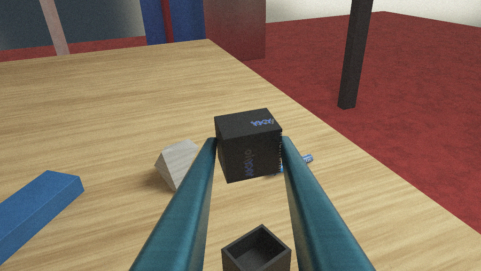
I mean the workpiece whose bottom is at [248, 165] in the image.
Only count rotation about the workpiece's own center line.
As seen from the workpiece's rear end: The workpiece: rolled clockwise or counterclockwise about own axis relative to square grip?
Counterclockwise

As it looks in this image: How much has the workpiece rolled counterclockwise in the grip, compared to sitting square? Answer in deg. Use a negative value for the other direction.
16

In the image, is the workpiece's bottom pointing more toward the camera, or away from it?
Away

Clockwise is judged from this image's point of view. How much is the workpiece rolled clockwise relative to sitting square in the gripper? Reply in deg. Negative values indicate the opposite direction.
-16
